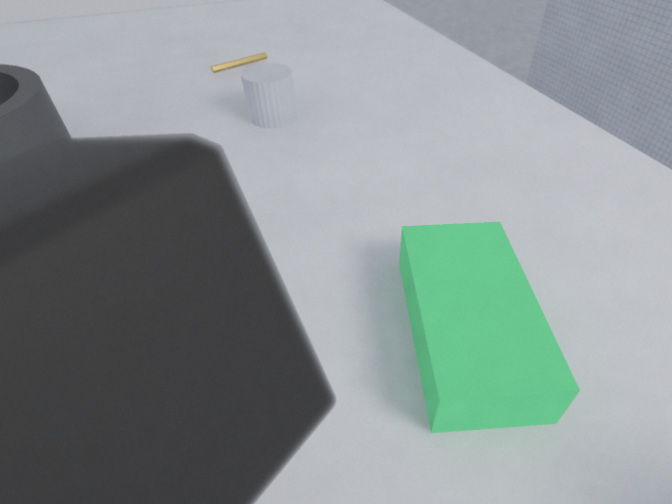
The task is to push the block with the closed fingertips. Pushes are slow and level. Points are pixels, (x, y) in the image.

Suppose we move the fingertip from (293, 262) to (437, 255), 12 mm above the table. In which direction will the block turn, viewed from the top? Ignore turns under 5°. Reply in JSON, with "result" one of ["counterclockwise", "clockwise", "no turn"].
{"result": "clockwise"}
